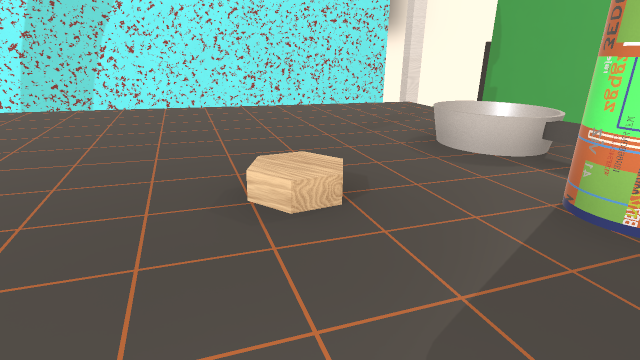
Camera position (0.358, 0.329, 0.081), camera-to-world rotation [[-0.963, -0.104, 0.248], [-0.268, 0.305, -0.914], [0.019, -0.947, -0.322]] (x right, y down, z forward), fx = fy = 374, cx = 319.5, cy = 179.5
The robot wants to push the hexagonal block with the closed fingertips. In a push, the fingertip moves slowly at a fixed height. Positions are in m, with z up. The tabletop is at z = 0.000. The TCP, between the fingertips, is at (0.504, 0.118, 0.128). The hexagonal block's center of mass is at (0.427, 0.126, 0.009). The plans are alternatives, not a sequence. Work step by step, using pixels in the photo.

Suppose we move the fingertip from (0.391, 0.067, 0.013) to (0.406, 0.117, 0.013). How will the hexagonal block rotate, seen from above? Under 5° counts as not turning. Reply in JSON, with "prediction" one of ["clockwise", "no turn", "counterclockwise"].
Center of mass: (297, 178)
Path: (371, 154) to (335, 172)
Looking along the push, its line passes 0.018 m left of the center of mass.
Pushing on the left turns it clockwise.
Answer: {"prediction": "clockwise"}

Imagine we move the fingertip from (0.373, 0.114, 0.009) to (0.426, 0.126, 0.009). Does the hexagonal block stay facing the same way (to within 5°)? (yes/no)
Center of mass: (297, 178)
Path: (390, 181) to (299, 178)
The line of the push goes through the center of mass.
That leaves almost no lever to turn it.
Answer: yes

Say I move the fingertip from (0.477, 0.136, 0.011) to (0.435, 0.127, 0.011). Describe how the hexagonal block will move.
Center of mass: (297, 178)
Path: (215, 172) to (284, 174)
Looking along the push, its line passes 0.001 m left of the center of mass.
That leaves almost no lever to turn it.
Answer: It slides along with almost no turn.
